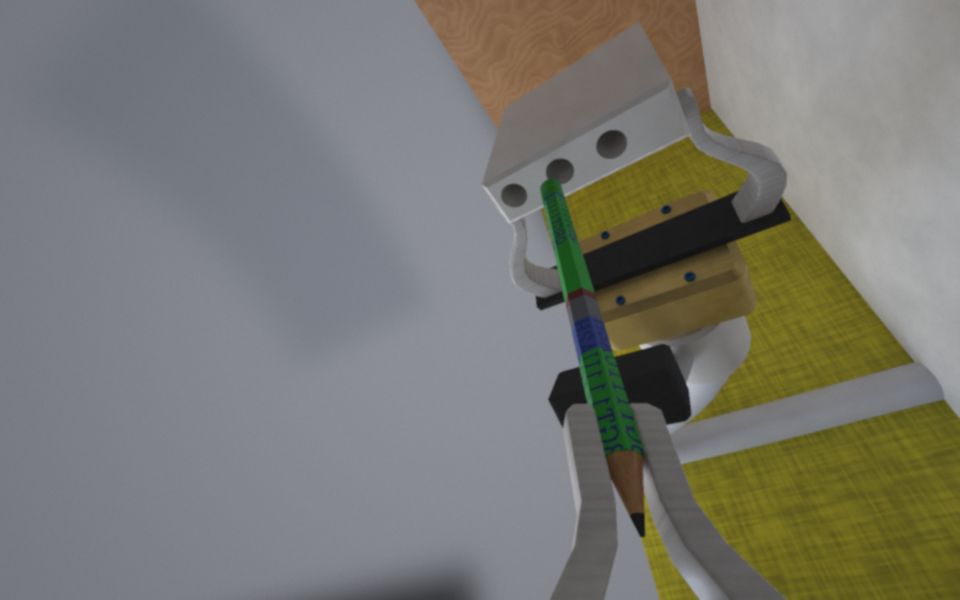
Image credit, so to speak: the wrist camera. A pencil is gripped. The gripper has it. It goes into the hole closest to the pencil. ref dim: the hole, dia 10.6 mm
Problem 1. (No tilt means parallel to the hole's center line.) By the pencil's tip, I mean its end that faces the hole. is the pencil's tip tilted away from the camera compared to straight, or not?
yes

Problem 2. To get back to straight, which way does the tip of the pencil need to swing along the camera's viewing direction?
Toward the camera

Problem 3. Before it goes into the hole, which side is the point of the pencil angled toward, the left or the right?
It's angled toward the left.

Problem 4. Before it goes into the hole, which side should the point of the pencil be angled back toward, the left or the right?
It should be angled back toward the right.

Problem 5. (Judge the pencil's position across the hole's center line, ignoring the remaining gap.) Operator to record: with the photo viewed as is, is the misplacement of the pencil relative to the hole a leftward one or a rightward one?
Leftward

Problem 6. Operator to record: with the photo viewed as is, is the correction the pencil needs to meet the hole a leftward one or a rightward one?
Rightward
